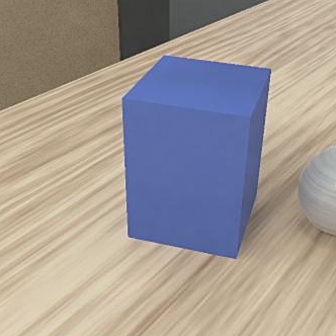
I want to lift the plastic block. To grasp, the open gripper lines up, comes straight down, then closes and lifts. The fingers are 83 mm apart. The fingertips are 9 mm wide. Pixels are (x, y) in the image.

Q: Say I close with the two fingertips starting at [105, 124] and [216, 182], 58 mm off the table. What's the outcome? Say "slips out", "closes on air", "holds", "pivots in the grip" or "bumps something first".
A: slips out
